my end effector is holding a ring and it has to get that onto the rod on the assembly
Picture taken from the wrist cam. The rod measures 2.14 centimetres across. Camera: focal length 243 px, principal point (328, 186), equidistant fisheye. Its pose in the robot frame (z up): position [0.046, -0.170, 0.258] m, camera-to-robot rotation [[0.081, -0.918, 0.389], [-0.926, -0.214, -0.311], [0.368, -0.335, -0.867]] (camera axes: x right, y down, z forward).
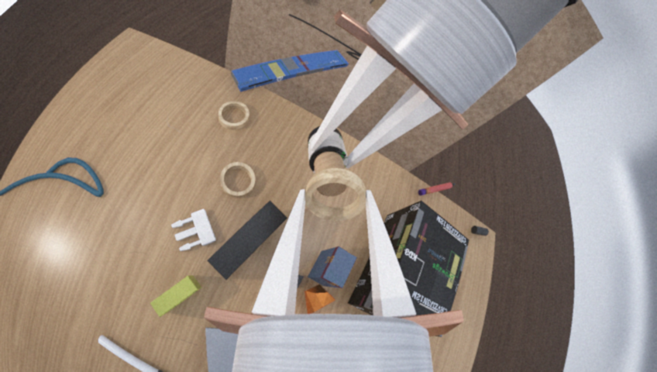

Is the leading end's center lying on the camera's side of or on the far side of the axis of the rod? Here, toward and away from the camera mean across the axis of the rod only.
Far side
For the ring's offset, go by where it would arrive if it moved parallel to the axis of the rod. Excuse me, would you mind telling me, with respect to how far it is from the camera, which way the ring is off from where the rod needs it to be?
Too far from the camera
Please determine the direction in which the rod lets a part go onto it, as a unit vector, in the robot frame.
[0.89, 0.00, -0.45]
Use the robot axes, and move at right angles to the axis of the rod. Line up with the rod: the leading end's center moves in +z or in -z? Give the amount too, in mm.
+z, 0.7 mm
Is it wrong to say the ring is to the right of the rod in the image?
No
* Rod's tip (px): (332, 186)
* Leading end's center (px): (335, 191)
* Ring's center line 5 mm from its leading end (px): (335, 196)
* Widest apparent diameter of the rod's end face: 28 px
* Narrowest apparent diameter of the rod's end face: 21 px
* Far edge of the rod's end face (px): (333, 196)
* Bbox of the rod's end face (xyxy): [318, 175, 346, 196]
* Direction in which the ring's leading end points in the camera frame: [0.07, -0.67, 0.74]
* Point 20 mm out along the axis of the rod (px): (335, 208)
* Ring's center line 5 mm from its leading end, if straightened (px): (336, 196)
